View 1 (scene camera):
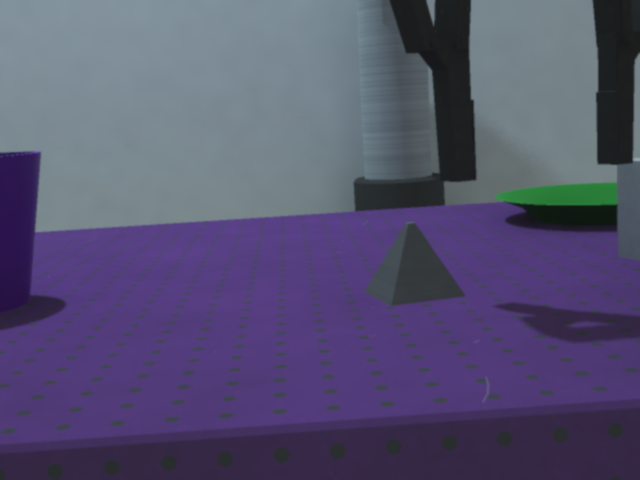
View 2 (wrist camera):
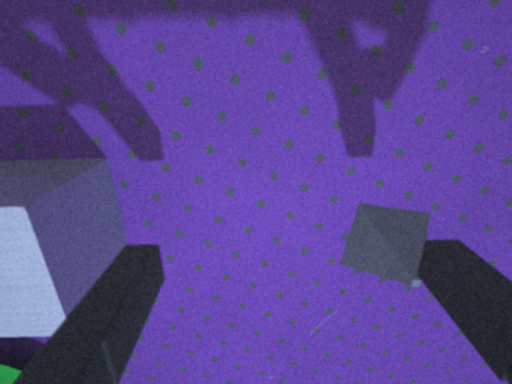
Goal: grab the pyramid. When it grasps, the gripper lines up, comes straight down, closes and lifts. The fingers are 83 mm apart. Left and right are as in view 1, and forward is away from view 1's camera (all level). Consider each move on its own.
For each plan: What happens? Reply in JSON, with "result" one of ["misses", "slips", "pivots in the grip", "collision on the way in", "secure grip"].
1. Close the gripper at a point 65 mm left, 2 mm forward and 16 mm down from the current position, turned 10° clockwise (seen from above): {"result": "misses"}
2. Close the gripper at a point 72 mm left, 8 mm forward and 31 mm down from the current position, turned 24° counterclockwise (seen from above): {"result": "slips"}
